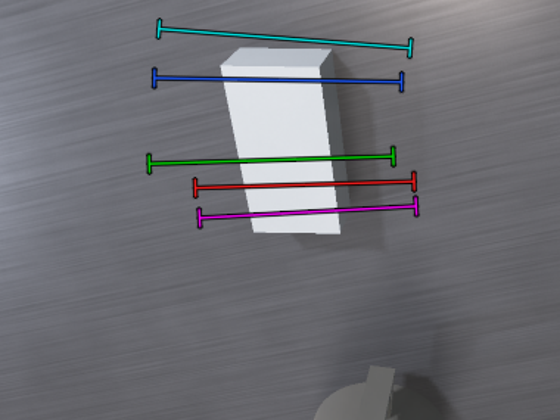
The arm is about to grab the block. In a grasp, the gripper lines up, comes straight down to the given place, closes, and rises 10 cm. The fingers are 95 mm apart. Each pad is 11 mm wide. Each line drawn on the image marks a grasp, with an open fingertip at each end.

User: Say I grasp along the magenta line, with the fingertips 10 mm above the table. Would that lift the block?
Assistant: Yes.
